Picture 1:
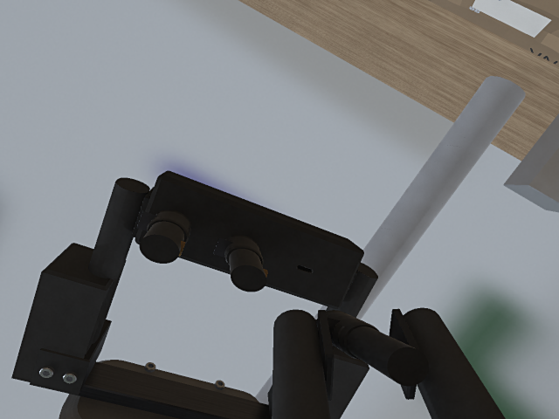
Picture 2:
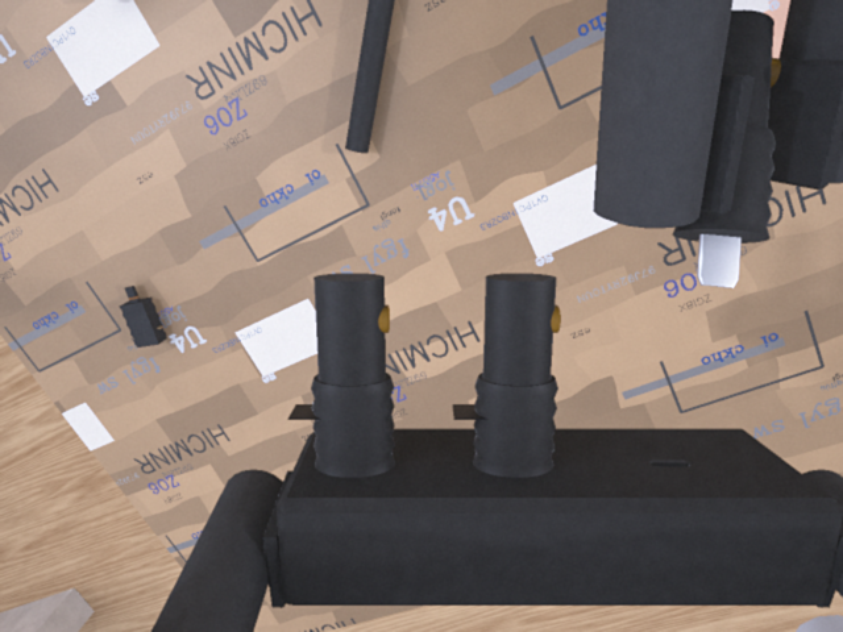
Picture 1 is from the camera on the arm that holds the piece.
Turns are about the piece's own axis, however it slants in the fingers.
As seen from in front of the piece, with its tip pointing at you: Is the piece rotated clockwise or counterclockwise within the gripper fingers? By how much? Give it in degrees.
19° counterclockwise
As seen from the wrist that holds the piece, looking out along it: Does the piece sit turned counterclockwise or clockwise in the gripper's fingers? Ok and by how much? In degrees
19° clockwise
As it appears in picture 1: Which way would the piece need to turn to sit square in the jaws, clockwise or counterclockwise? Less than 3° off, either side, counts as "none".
counterclockwise
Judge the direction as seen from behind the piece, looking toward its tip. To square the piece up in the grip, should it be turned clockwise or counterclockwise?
counterclockwise
